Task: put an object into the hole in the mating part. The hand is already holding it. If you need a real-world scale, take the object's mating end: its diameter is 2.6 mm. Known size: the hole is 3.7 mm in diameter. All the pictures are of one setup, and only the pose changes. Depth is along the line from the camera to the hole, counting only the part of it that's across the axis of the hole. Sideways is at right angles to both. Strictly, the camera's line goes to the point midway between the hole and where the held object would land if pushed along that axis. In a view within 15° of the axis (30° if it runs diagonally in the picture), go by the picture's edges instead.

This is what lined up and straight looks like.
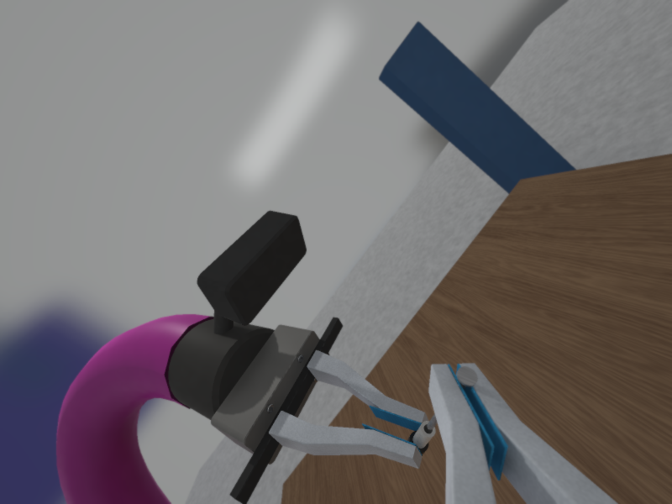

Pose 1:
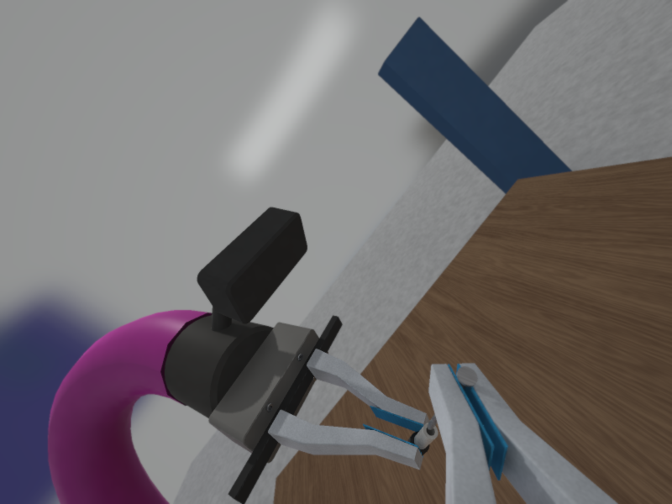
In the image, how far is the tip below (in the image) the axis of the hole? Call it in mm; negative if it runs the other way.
-1
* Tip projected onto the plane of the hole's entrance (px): (428, 429)
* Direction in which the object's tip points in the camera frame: [0.02, 0.71, 0.71]
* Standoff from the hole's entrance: 0 mm

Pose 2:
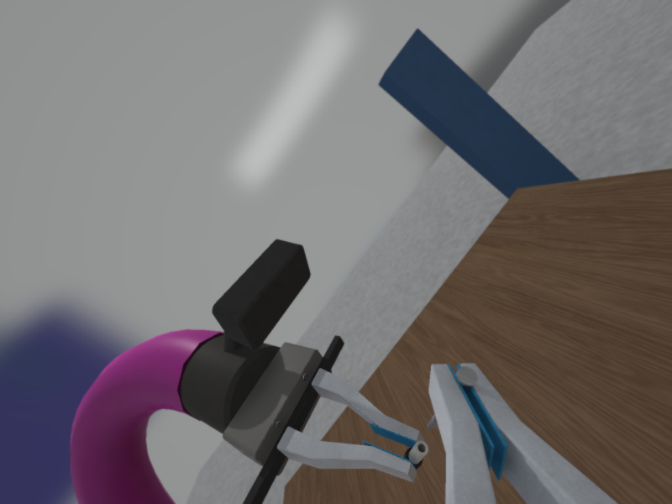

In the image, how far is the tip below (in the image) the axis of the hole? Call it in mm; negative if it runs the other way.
-2
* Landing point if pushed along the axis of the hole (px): (418, 442)
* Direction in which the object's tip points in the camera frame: [0.02, 0.71, 0.71]
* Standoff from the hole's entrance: 24 mm

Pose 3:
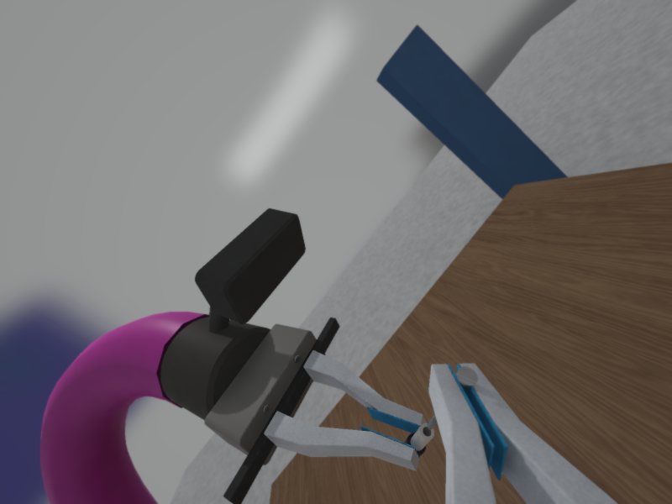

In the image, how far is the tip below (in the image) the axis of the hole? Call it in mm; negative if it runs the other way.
-1
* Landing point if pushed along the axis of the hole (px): (427, 429)
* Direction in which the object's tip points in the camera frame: [0.02, 0.71, 0.71]
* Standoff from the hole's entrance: 1 mm

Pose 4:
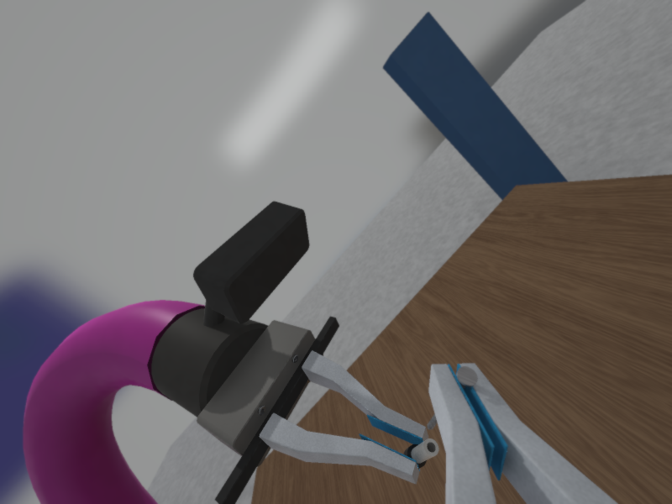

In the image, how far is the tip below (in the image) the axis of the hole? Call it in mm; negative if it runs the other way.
-7
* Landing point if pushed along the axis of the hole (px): (428, 429)
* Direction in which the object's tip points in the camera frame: [0.02, 0.71, 0.71]
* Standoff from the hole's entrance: 0 mm

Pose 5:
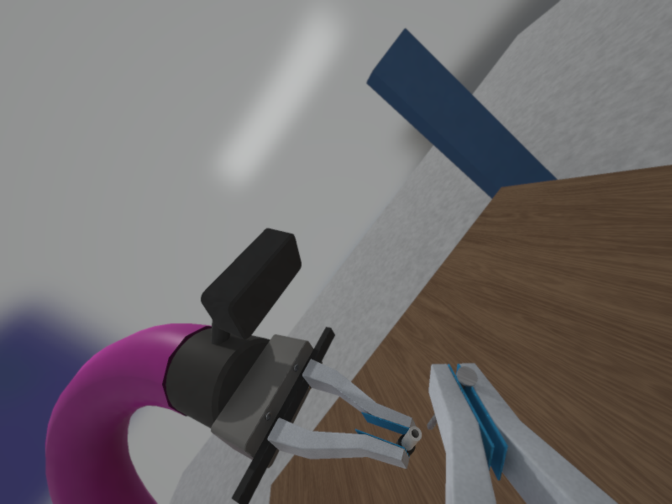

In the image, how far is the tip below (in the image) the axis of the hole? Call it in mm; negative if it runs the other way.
2
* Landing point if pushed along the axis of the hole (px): (418, 439)
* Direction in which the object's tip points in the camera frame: [0.02, 0.71, 0.71]
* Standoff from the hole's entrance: 19 mm

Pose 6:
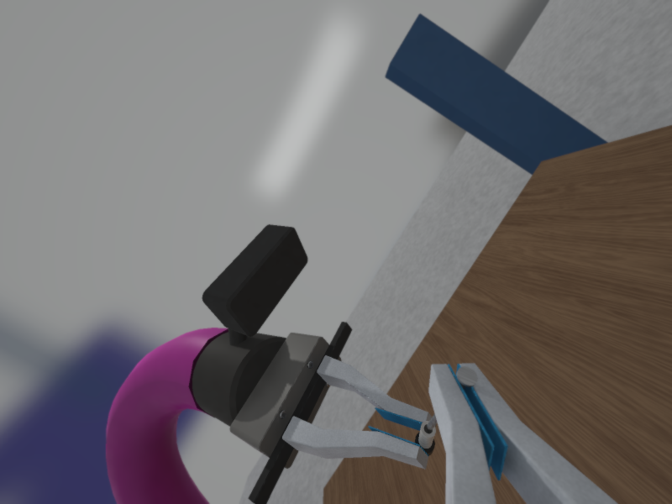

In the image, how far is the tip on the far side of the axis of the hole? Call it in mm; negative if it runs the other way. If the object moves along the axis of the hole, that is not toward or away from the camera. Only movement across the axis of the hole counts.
0
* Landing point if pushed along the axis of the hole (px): (428, 429)
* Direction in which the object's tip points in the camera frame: [0.02, 0.71, 0.71]
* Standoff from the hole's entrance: 0 mm
